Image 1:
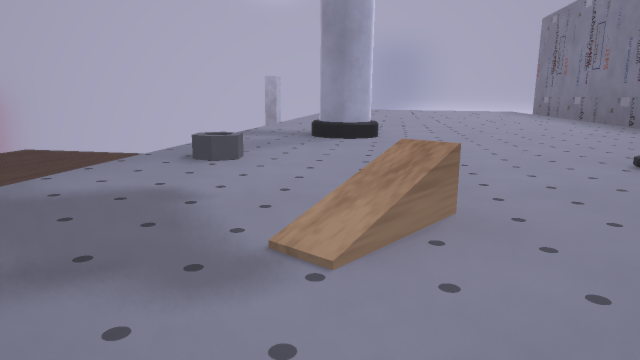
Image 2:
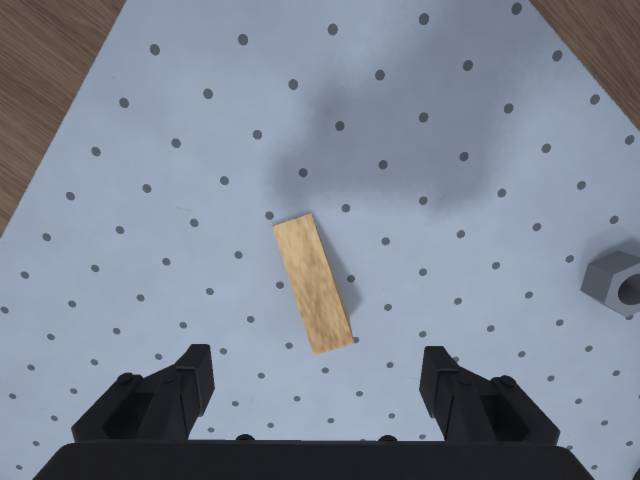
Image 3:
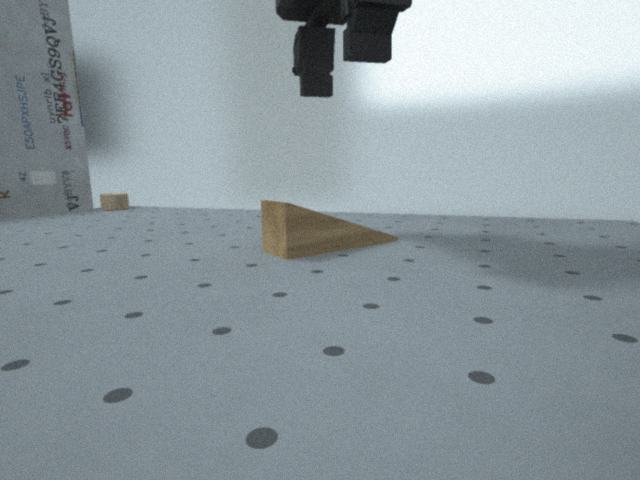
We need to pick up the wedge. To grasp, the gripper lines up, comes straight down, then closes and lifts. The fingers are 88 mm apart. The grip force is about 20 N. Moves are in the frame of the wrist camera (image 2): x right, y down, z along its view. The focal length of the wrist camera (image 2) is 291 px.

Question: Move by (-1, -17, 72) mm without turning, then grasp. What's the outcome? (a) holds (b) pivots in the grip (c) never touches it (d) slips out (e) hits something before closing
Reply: c

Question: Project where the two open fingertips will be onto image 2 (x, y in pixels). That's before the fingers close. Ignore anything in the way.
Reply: (251, 294) and (383, 295)

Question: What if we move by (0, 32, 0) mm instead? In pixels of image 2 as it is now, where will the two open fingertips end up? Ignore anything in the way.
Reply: (213, 443) and (421, 444)

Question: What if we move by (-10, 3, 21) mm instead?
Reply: (207, 355) and (385, 356)
